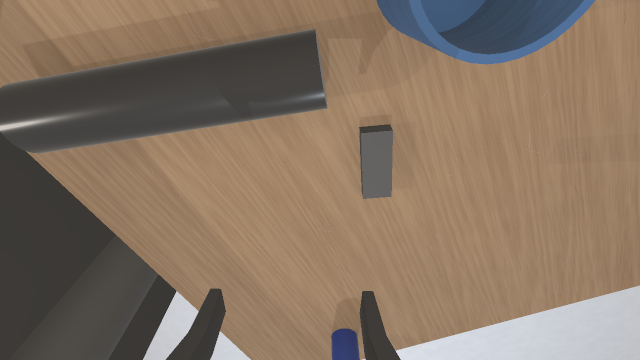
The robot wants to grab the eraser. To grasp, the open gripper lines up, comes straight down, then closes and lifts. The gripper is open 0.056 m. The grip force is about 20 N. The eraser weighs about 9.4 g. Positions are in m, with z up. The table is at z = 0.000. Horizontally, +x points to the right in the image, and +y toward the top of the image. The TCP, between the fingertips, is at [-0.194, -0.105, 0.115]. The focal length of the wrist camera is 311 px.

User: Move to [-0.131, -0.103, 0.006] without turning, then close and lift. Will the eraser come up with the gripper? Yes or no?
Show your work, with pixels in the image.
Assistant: Open fingertips: [354, 168] and [433, 170]
Their height above the table: 0.006 m
Way in: clear.
The fingers overlap it by 0.005 m from their tips.
Width at the pads: 0.020 m
Once gripped, the pads press on it head-on.
Weight: about 9.4 g
Center of mass: [375, 163], 0.005 m horizontally from the middle of where it's gripped
The pads can hold that.
Answer: Yes

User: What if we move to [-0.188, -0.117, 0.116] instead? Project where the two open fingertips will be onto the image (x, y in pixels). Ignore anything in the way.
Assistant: [242, 320] and [374, 322]

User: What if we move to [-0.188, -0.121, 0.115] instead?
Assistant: [243, 324] and [373, 326]

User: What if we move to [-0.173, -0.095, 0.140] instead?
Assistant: [263, 344] and [437, 347]

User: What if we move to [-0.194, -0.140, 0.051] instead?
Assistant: [259, 251] and [346, 253]

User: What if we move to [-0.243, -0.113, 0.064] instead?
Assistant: [163, 232] and [263, 233]

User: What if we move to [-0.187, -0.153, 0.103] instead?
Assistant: [258, 343] and [366, 344]

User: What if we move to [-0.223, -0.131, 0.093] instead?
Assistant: [186, 296] and [295, 297]
